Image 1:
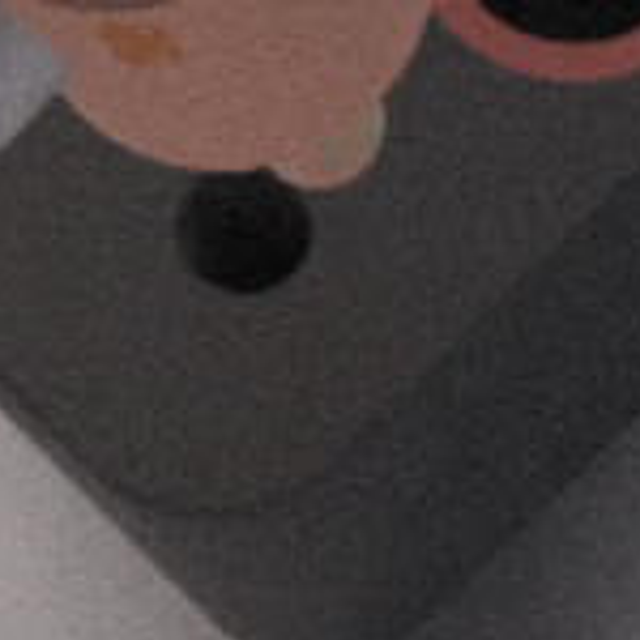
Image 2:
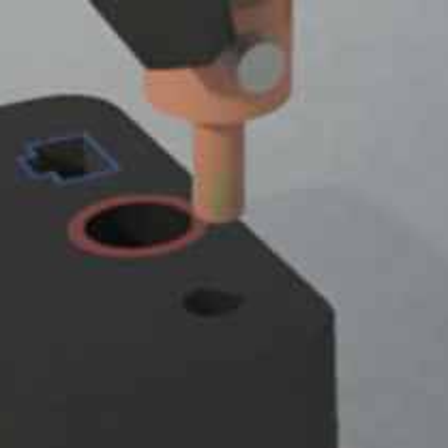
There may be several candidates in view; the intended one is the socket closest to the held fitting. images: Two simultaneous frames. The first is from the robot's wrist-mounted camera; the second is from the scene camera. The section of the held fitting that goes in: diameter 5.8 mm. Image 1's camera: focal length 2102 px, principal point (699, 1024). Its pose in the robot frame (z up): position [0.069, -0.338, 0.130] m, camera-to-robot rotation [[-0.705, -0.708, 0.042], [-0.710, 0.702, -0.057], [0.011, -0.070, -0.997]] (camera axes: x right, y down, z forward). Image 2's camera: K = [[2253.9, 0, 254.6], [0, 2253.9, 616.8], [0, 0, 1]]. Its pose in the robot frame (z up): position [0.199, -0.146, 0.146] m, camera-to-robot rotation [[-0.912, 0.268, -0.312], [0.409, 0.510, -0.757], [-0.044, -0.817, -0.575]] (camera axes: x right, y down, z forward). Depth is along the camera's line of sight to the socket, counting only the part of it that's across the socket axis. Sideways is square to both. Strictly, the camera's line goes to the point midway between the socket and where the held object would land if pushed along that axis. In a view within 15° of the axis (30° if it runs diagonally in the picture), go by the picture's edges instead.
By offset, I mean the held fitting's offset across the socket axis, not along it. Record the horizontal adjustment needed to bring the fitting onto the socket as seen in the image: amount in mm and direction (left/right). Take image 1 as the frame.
4.9 mm left
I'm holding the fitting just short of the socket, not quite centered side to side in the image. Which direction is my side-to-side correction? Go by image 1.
Leftward.
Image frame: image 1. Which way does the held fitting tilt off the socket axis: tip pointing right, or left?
right
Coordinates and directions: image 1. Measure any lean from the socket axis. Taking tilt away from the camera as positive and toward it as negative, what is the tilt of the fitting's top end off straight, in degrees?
-2°
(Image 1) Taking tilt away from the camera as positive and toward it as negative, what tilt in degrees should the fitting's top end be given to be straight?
+2°
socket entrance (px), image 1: (246, 226)
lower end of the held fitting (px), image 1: (320, 126)
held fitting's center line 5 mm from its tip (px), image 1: (292, 75)
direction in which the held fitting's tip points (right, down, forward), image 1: [0.06, 0.00, 1.00]
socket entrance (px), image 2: (212, 301)
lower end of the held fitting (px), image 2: (219, 210)
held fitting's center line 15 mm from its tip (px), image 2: (218, 86)
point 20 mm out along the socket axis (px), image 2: (202, 132)
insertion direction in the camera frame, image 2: [0.04, 0.82, 0.57]
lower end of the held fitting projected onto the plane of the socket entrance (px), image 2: (223, 280)
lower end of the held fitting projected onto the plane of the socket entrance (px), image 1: (350, 214)
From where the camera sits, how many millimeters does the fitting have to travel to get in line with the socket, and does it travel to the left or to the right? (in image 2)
1.4 mm, to the left
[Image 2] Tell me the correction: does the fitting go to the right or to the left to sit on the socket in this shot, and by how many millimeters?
To the left, 1.4 millimeters
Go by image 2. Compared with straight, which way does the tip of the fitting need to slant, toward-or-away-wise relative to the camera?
Toward the camera
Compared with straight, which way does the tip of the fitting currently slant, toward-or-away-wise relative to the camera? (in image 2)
Away from the camera
